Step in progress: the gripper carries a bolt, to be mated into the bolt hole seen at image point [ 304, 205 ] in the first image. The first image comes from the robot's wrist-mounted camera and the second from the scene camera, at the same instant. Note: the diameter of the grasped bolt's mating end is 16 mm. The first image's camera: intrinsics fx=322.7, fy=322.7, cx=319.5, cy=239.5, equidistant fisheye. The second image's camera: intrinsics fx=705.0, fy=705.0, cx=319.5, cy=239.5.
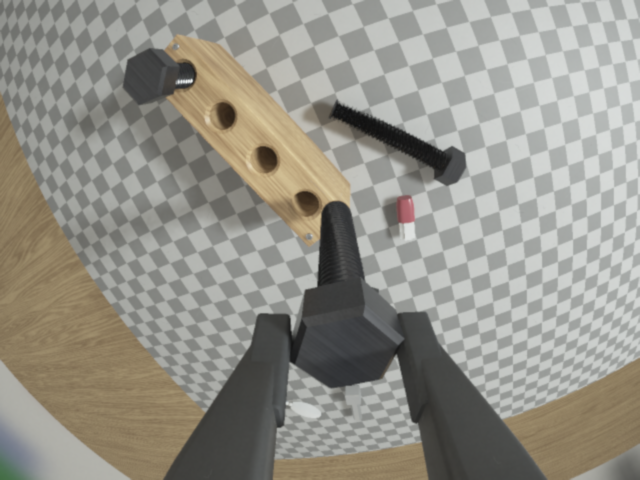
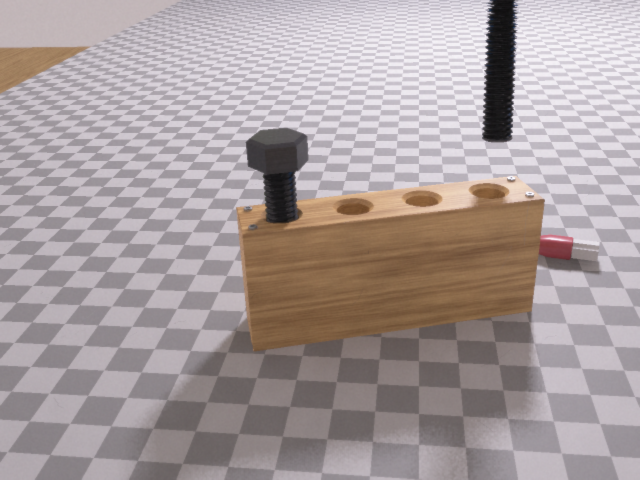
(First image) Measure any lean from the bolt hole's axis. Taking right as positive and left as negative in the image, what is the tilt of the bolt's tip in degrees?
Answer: -3.3°
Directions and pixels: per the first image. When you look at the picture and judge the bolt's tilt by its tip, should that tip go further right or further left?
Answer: The tip should go further right.
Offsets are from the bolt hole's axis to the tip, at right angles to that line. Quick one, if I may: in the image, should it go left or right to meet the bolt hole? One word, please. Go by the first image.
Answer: left
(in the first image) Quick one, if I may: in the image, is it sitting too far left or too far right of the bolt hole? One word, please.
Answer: right
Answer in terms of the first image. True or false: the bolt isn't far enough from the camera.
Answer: True
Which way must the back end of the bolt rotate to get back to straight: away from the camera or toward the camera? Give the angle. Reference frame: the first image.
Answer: Away from the camera, 4.5°
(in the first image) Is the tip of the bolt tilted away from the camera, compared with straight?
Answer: Yes
